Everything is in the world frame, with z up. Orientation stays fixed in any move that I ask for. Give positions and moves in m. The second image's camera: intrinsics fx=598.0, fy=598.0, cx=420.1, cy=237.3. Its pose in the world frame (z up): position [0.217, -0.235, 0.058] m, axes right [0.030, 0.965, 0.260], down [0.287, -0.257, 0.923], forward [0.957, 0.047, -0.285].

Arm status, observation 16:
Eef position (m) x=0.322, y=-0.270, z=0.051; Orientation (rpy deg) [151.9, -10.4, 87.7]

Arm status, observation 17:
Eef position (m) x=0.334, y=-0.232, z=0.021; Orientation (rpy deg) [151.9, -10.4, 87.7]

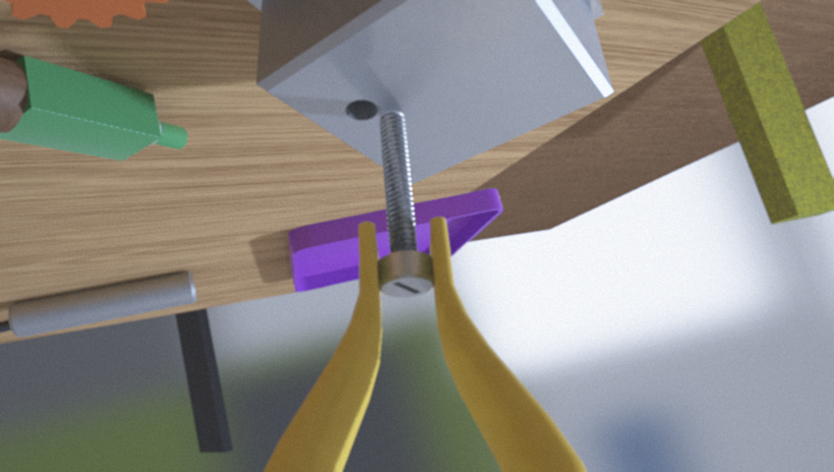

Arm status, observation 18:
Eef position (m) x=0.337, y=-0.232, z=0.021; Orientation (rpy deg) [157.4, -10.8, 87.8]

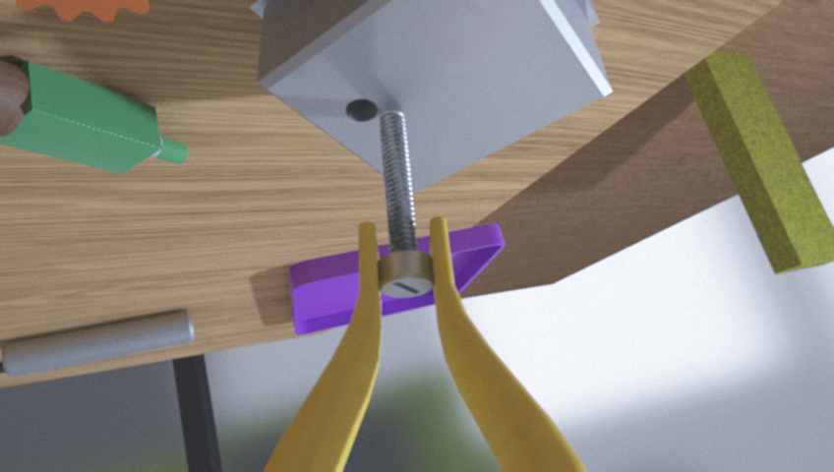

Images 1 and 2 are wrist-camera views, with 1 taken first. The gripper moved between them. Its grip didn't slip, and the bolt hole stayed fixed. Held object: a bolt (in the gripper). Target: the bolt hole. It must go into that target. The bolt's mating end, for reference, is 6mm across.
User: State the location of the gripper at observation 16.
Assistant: x=0.322, y=-0.270, z=0.051

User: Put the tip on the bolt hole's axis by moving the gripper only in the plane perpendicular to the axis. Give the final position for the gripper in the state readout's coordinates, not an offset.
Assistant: x=0.336, y=-0.238, z=0.019

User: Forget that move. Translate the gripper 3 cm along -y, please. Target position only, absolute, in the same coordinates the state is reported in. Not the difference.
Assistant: x=0.337, y=-0.262, z=0.021
